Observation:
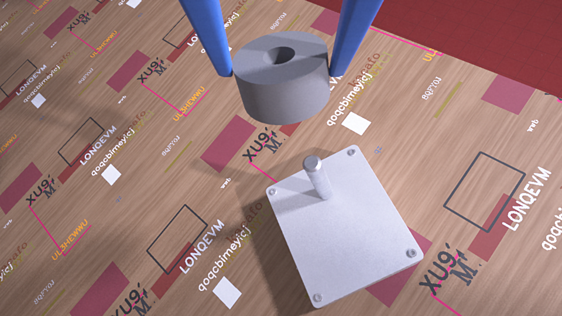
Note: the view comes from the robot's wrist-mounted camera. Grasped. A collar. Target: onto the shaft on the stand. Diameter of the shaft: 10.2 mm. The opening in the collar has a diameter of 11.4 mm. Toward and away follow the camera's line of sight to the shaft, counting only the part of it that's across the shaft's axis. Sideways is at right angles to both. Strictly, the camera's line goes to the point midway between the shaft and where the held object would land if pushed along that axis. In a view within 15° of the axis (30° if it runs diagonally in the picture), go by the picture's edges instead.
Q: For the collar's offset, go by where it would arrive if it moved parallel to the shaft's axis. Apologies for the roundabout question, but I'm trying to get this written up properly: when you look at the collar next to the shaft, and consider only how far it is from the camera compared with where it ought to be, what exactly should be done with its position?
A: Move it closer to the camera
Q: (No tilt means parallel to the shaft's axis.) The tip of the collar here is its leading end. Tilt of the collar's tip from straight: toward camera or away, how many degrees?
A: Toward, 16°
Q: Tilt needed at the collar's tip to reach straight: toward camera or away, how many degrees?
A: Away, 16°
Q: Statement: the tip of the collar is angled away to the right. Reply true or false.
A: false
